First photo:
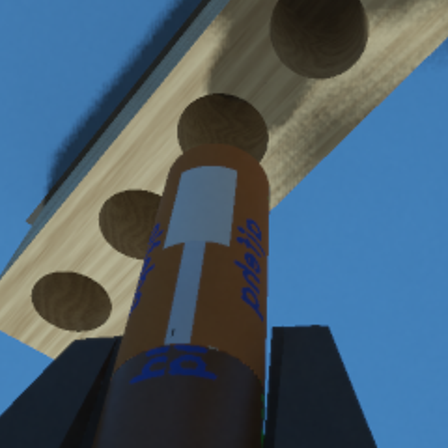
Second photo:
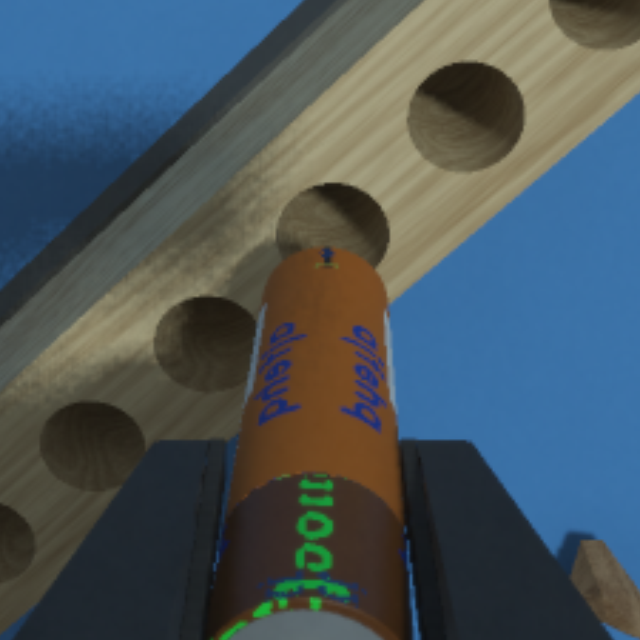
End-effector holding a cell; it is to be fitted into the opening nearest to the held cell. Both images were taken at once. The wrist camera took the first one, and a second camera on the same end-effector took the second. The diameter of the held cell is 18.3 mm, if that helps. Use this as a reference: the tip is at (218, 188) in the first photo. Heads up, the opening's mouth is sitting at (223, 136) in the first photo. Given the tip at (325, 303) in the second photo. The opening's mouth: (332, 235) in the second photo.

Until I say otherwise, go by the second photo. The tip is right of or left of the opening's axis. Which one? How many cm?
left, 0.2 cm
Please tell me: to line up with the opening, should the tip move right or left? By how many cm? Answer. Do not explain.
right, 0.2 cm
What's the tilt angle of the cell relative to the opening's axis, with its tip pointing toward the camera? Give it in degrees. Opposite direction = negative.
-1.5
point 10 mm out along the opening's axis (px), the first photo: (217, 158)
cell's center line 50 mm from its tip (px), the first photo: (187, 404)
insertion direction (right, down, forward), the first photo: [-0.03, -0.56, 0.83]
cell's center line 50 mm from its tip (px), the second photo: (313, 558)
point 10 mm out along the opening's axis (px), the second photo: (334, 264)
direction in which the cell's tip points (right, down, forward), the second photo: [0.03, -0.27, 0.96]
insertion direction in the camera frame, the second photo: [0.00, -0.29, 0.96]
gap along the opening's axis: 2.2 cm
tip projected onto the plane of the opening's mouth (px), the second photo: (323, 235)
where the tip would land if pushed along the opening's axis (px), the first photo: (230, 136)
